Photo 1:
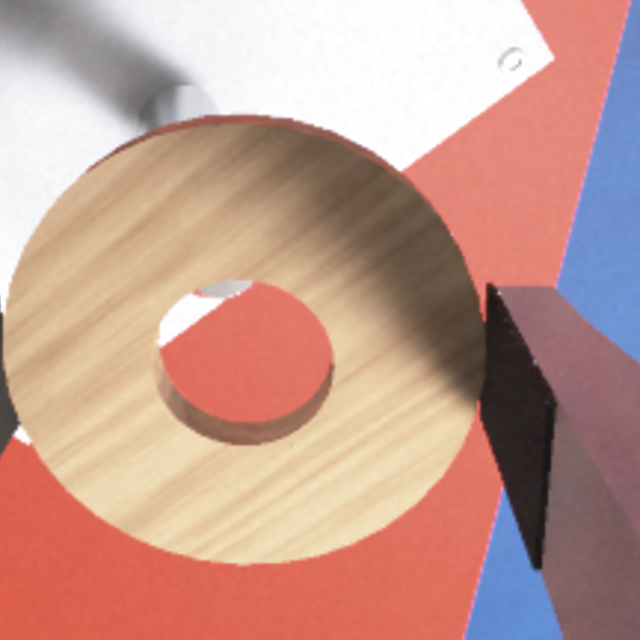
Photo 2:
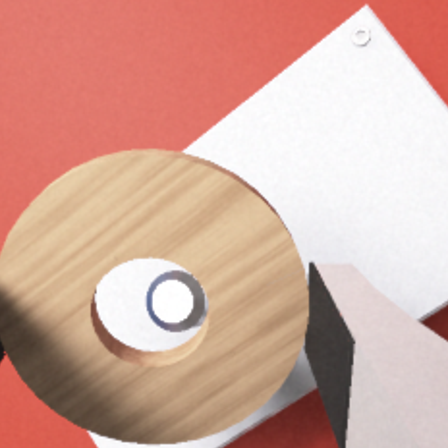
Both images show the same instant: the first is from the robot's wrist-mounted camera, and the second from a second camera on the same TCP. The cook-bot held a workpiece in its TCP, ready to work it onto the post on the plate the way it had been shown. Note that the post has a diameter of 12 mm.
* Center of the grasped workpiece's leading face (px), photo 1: (245, 344)
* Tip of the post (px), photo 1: (224, 273)
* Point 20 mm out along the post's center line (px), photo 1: (260, 391)
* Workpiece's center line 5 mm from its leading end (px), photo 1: (243, 362)
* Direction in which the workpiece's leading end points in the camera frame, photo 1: [0.03, -0.40, 0.92]
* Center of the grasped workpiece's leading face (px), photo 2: (152, 300)
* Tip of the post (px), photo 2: (172, 301)
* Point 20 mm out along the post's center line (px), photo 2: (137, 305)
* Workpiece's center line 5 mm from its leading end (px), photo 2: (150, 312)
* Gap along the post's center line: 12 mm
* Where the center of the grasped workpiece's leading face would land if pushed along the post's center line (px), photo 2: (172, 299)
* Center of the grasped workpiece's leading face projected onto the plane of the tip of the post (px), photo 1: (225, 276)
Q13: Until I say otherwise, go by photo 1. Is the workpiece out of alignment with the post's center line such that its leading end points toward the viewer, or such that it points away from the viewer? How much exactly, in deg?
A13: 24° away
